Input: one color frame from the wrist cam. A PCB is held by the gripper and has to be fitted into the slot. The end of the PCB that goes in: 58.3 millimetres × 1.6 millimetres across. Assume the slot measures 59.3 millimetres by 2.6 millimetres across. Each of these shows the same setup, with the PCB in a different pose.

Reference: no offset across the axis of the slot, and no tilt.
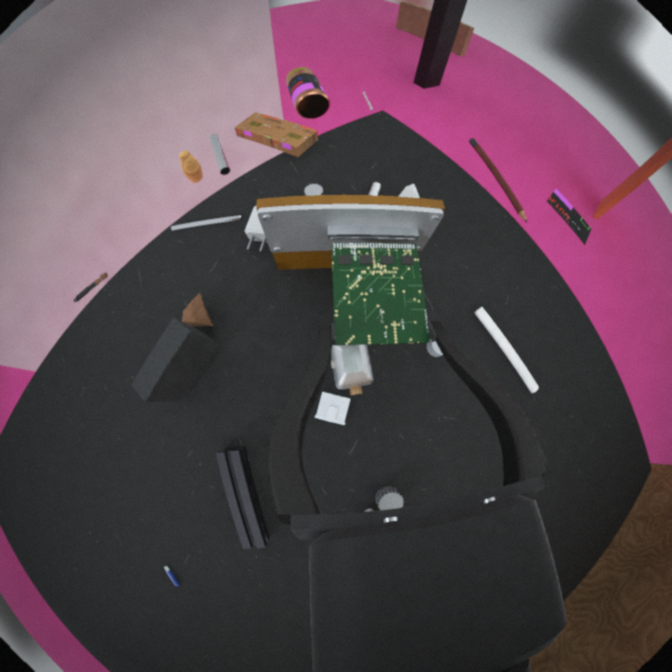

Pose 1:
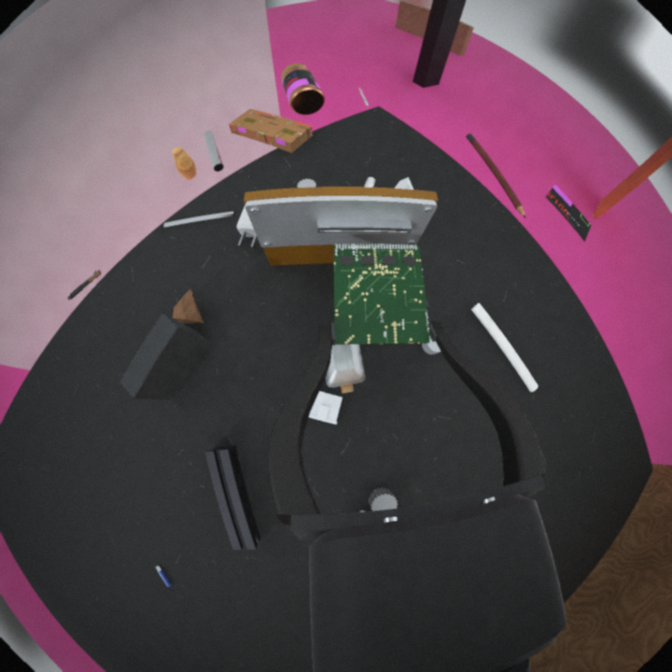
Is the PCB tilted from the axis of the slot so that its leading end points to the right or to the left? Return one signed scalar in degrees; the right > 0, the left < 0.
1

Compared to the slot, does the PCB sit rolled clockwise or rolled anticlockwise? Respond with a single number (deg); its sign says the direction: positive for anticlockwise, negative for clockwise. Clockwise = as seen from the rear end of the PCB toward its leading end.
3

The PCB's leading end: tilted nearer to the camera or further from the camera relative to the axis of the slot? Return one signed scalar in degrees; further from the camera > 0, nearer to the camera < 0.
1

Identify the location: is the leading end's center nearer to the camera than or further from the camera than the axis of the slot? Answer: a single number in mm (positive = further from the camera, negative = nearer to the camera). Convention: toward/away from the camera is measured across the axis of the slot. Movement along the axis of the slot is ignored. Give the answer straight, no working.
8.8
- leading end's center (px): (376, 244)

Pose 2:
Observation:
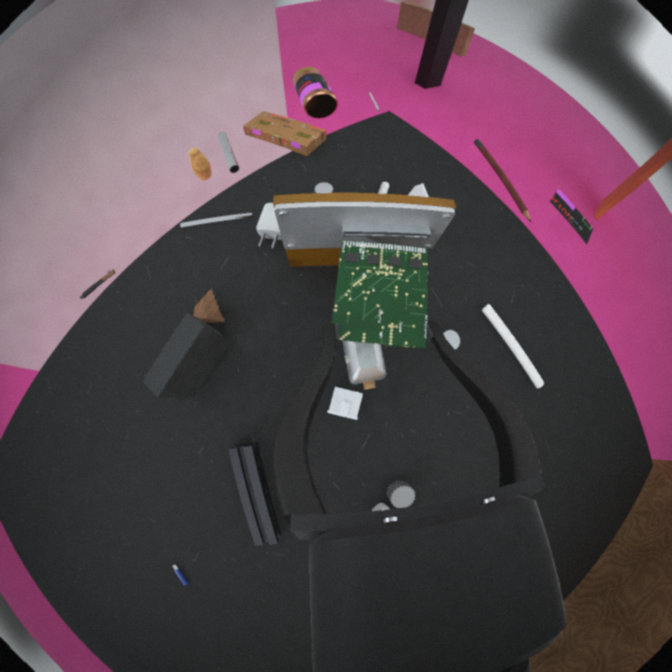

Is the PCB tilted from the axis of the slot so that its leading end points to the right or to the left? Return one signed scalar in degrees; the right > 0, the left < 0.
9

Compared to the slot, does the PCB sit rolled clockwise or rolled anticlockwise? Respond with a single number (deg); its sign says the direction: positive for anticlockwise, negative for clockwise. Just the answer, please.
7

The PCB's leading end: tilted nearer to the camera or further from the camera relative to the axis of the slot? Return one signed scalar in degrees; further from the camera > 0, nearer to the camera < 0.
2

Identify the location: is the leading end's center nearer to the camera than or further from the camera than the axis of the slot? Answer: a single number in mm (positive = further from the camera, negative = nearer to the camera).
-3.1
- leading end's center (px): (385, 244)

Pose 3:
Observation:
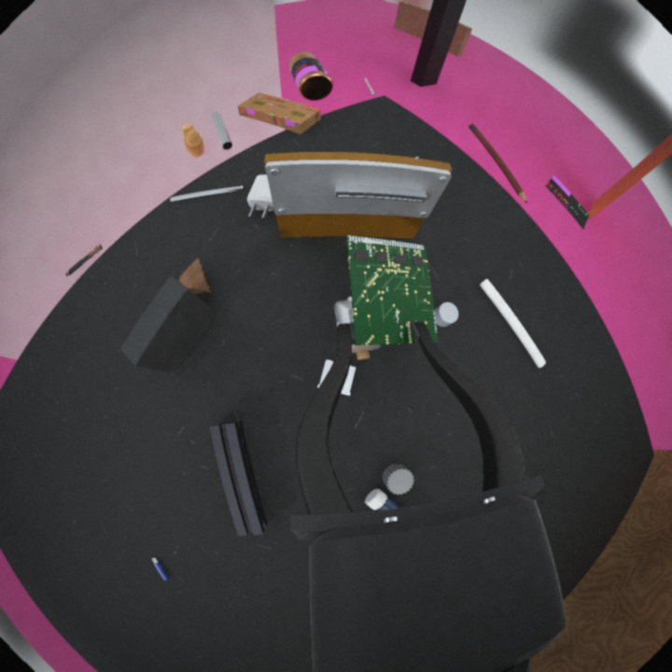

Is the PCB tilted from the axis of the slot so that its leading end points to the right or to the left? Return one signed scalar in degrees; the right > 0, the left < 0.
0

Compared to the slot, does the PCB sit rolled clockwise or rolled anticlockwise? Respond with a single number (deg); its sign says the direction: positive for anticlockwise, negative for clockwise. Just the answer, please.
-14

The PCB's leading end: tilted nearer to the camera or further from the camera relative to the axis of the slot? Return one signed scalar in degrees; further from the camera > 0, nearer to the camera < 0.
-5

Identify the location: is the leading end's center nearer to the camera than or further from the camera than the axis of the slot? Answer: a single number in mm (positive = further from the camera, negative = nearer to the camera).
11.1
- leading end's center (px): (388, 240)

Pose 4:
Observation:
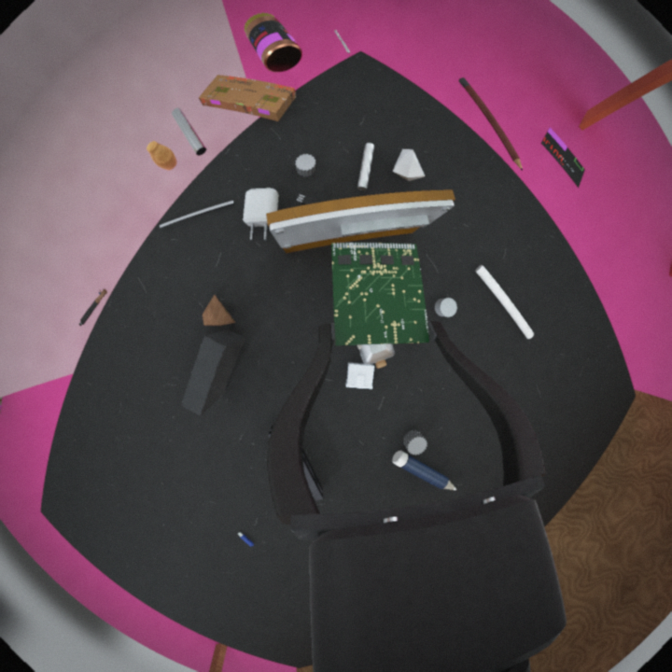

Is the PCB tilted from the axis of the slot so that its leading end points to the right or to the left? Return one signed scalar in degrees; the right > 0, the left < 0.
4

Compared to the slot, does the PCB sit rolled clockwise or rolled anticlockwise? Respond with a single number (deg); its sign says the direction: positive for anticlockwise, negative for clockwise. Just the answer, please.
0

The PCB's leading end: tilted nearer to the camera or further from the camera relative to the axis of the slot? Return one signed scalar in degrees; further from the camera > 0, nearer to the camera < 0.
20
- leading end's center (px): (374, 243)

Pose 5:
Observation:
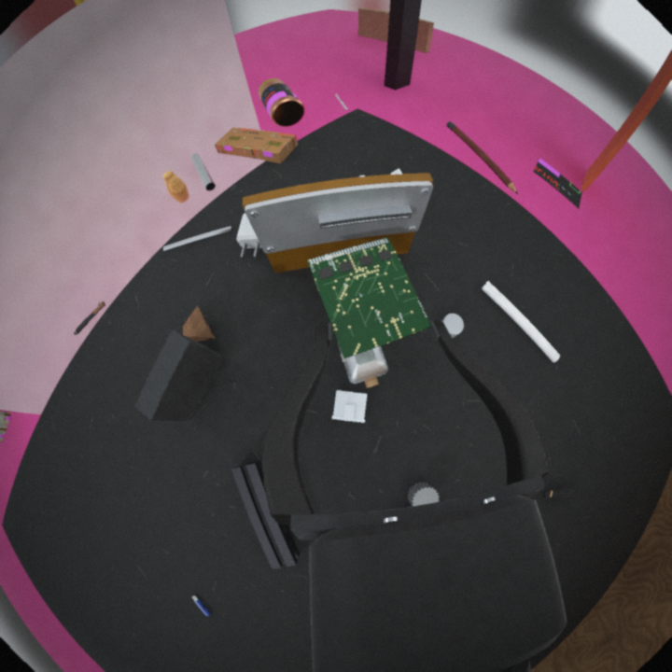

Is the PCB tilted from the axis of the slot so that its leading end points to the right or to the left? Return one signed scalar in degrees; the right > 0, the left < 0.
-10

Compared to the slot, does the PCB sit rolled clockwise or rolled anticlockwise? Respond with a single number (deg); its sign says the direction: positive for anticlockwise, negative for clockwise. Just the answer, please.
-3

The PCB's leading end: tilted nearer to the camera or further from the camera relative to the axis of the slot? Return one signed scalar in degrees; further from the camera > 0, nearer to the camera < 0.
-4

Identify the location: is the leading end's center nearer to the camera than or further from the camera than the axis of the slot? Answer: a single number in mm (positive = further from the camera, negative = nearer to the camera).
8.9
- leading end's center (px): (348, 248)

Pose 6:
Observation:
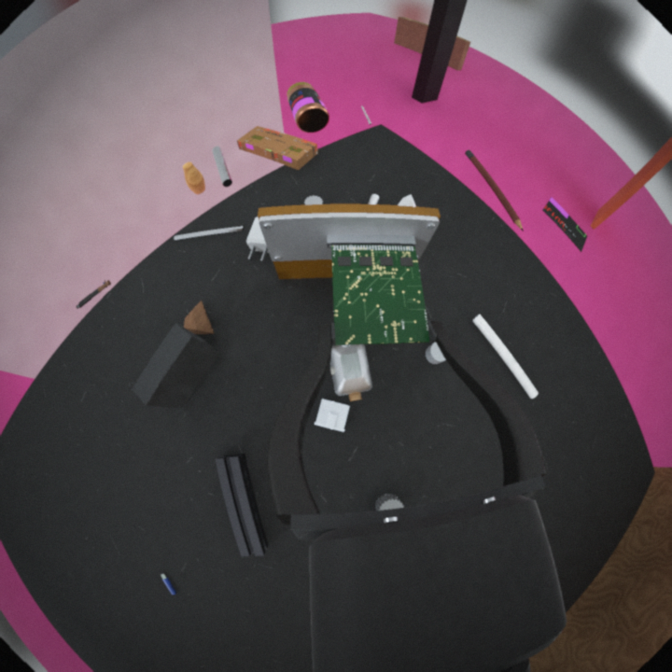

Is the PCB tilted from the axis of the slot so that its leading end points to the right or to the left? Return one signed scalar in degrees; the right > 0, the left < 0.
0

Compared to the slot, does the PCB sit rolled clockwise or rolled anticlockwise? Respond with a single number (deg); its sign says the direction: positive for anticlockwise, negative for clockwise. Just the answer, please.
0

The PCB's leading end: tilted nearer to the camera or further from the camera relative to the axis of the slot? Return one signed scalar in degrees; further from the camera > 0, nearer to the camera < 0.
0

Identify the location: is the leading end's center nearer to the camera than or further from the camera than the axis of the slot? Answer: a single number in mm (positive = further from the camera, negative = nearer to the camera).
-3.8
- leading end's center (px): (374, 245)

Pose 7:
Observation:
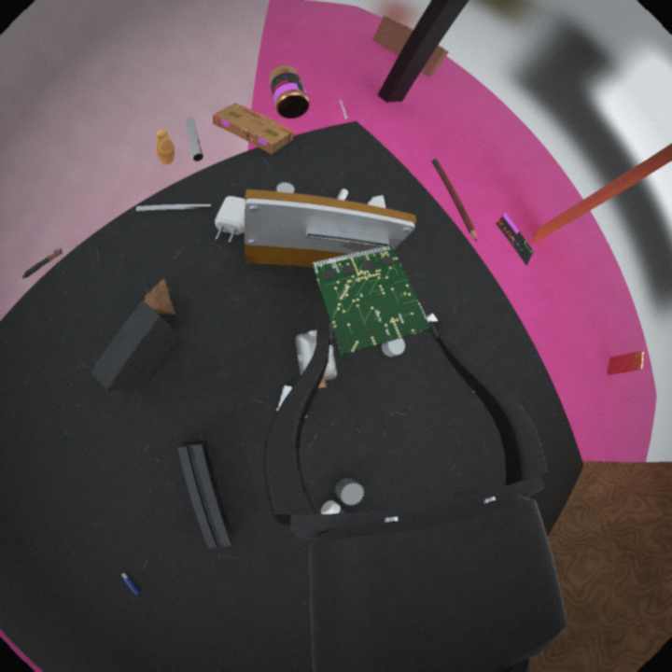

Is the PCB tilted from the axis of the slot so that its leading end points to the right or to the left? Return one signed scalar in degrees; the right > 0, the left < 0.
-15

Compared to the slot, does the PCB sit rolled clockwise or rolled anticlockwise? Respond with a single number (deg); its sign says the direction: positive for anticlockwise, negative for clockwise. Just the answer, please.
15

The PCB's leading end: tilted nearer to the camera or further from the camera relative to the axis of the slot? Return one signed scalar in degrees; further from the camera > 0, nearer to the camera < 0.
9

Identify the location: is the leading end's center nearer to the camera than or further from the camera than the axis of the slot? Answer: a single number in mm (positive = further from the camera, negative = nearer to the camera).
-4.2
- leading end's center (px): (352, 253)
